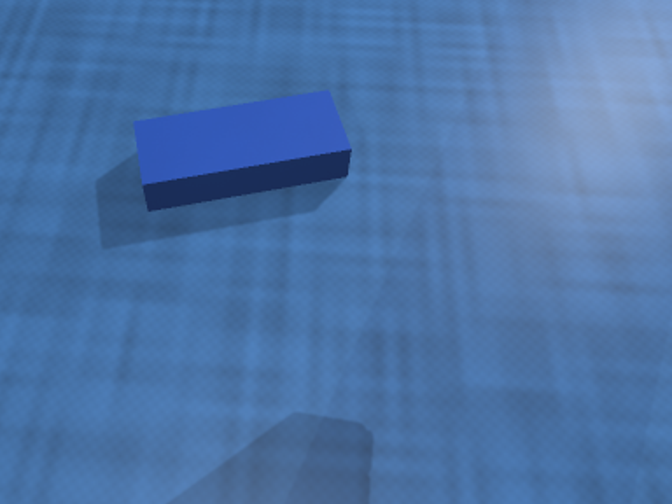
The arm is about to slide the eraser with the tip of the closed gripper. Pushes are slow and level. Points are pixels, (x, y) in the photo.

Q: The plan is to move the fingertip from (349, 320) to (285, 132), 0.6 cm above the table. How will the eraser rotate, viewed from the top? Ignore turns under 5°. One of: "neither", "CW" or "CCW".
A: CCW

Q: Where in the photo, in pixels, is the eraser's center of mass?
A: (240, 149)

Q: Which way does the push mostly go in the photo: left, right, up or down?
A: up
